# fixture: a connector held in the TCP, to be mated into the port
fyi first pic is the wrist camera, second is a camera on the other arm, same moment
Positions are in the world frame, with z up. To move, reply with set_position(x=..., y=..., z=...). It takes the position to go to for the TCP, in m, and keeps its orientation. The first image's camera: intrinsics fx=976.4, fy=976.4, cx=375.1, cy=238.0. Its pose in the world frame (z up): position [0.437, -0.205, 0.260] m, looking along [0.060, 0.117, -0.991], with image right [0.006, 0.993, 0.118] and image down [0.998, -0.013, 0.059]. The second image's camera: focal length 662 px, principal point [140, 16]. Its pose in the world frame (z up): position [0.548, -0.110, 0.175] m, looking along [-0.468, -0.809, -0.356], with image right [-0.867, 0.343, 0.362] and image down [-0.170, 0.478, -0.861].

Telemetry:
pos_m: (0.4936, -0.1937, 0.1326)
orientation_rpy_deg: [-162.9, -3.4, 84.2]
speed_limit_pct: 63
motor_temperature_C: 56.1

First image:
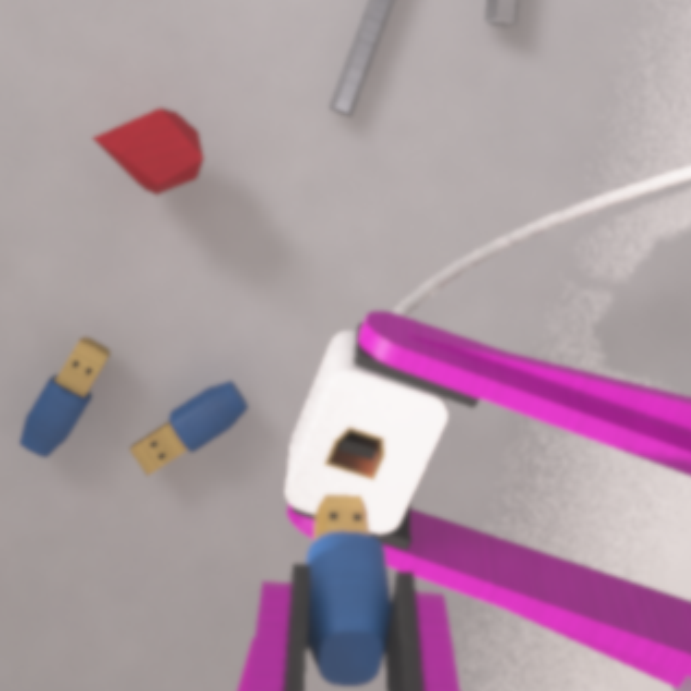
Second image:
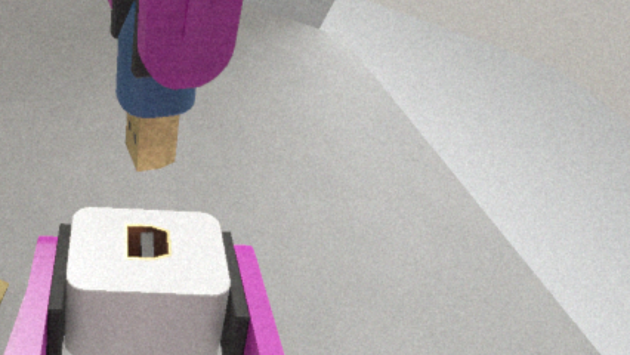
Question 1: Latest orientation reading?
[-162.9, -3.4, 84.2]
